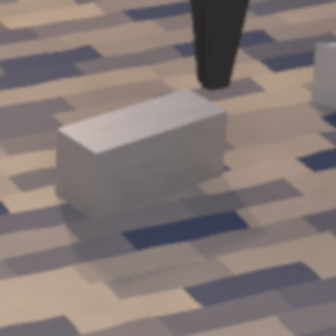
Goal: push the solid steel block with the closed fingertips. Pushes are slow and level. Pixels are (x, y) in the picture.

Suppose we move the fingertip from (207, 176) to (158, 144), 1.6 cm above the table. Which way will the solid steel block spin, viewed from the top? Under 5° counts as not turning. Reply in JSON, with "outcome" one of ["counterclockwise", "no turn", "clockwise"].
{"outcome": "counterclockwise"}
